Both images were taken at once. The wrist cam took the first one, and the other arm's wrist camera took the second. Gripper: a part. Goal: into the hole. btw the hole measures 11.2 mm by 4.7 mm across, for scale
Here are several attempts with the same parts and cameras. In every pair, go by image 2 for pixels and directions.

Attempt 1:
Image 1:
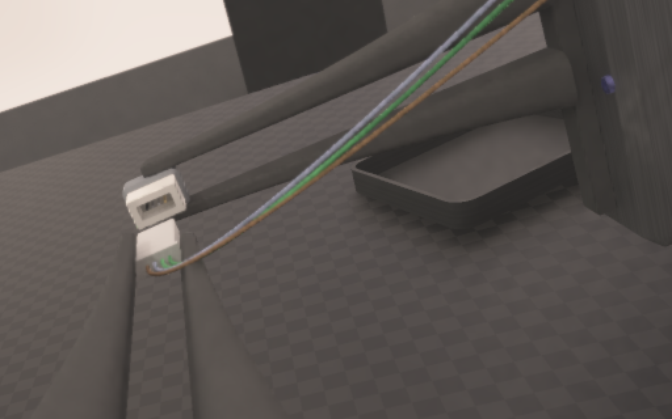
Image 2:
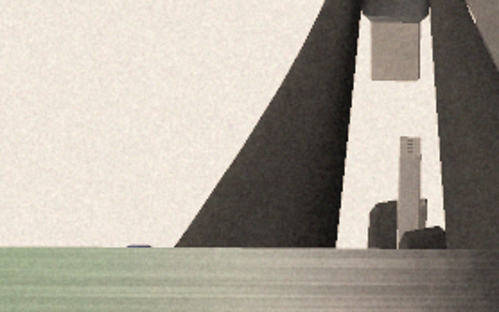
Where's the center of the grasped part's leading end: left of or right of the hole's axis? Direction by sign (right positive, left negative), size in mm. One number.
3.3

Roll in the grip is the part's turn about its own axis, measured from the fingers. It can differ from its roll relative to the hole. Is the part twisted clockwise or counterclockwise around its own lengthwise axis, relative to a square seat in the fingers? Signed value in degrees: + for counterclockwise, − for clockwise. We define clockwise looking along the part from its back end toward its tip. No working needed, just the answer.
24

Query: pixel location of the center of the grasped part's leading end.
[410, 146]

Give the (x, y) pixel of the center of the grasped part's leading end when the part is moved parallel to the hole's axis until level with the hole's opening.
[411, 67]

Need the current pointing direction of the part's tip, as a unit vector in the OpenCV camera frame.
[0.03, -0.96, -0.28]

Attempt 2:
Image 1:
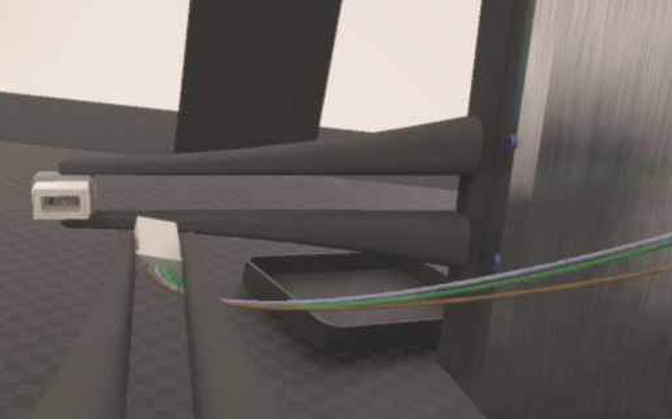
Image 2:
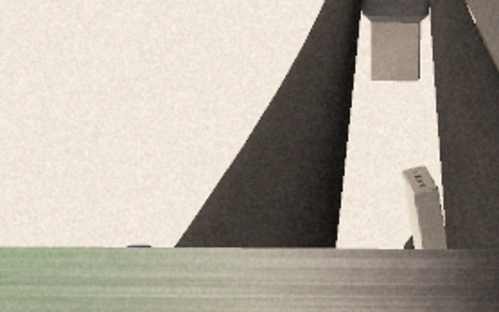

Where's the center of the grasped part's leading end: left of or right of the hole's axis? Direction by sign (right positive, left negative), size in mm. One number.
4.9

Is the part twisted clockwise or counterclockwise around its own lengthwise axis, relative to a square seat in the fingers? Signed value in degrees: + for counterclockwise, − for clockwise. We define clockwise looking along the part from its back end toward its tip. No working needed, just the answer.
-11

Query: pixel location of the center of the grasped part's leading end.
[419, 178]

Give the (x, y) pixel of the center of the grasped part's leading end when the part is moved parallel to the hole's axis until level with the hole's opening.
[420, 116]

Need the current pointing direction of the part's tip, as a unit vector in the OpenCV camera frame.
[-0.15, -0.95, -0.29]
